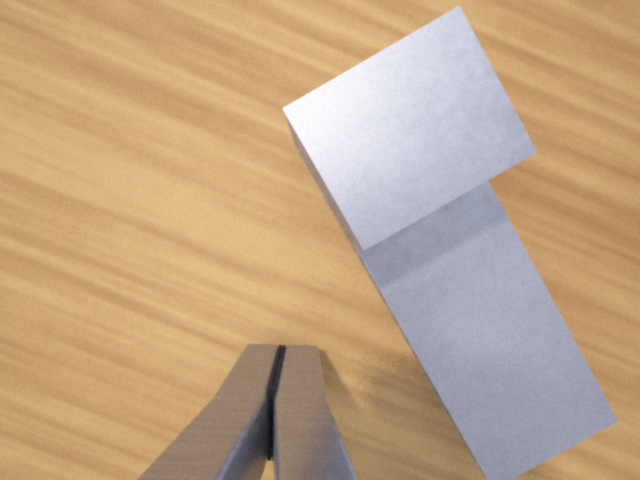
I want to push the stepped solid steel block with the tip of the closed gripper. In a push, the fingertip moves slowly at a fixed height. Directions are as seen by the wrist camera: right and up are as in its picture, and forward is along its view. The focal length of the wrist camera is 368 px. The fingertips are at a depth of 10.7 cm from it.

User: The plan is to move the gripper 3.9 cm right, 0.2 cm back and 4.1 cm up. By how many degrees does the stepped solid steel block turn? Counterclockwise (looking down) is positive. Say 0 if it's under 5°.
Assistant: 0

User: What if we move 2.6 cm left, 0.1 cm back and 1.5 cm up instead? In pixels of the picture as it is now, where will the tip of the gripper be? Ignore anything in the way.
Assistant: (191, 324)

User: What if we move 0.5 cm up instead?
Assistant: (281, 357)
